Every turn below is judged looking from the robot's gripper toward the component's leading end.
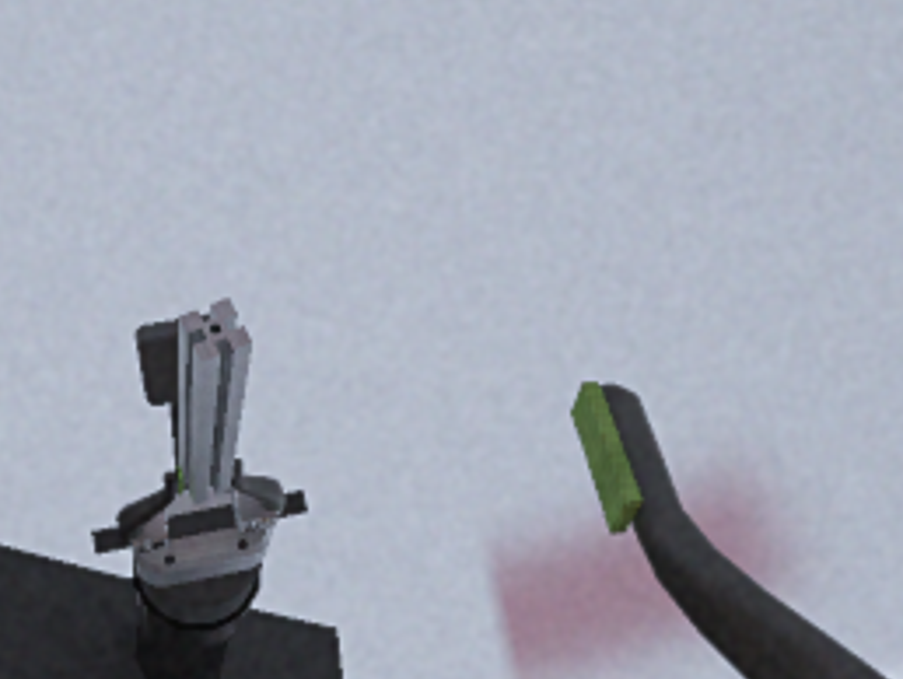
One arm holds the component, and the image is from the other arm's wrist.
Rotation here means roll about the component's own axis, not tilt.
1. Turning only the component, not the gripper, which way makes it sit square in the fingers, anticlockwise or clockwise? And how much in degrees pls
12° anticlockwise
